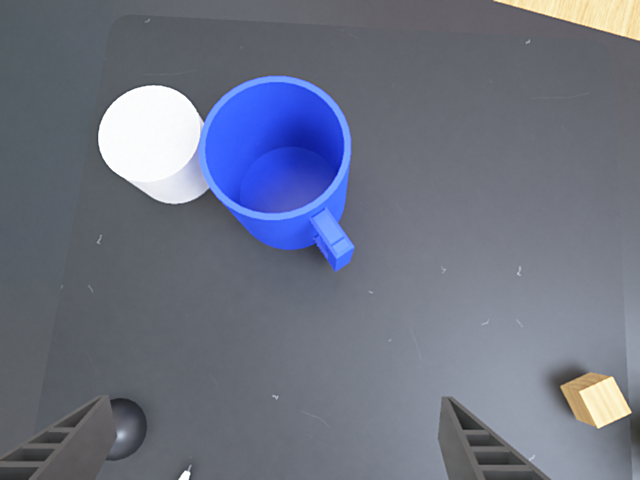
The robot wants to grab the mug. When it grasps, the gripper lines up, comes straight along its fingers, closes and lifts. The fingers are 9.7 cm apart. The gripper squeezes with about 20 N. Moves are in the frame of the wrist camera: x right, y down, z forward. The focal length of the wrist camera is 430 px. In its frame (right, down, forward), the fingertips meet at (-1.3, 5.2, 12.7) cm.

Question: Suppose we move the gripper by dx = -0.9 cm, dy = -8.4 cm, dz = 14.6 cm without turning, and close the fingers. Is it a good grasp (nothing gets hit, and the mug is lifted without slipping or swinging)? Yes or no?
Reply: Yes

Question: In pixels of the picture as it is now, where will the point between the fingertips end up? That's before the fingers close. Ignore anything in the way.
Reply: (284, 189)

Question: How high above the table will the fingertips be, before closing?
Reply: 5.8 cm

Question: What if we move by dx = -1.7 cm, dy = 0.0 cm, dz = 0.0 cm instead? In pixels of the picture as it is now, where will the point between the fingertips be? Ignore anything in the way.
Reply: (216, 417)

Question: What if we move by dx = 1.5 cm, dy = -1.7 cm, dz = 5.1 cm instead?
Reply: (322, 325)

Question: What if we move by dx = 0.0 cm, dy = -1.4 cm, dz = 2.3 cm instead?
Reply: (281, 349)

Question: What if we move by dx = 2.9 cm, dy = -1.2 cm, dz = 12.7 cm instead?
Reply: (346, 308)

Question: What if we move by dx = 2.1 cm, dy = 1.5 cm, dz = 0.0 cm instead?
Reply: (344, 467)

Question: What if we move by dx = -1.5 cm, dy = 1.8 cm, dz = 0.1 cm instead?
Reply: (224, 477)

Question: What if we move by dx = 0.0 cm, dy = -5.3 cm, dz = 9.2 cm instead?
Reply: (293, 239)
